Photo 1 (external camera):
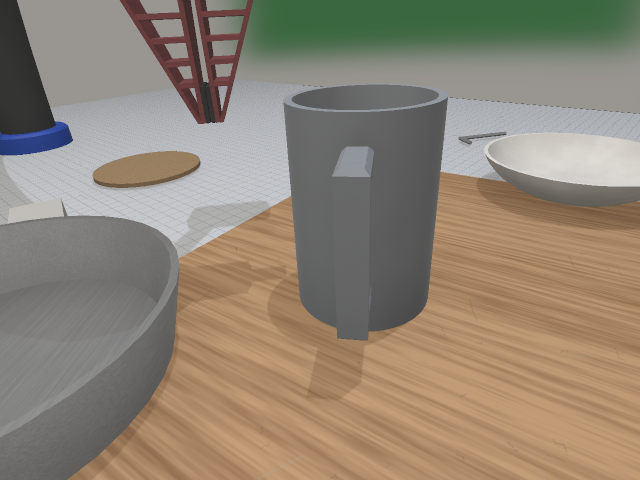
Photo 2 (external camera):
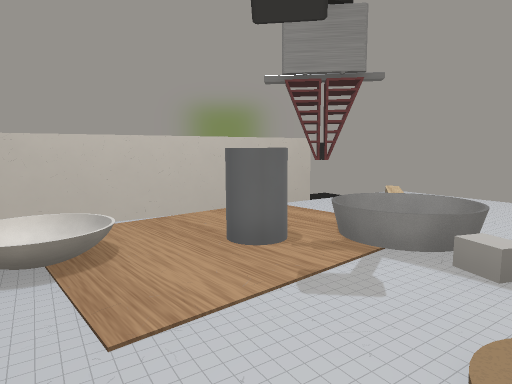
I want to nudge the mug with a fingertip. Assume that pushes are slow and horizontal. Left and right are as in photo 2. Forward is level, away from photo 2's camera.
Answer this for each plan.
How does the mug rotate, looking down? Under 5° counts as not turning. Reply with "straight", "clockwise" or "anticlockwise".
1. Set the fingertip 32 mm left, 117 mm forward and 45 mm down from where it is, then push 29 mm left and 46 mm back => anticlockwise
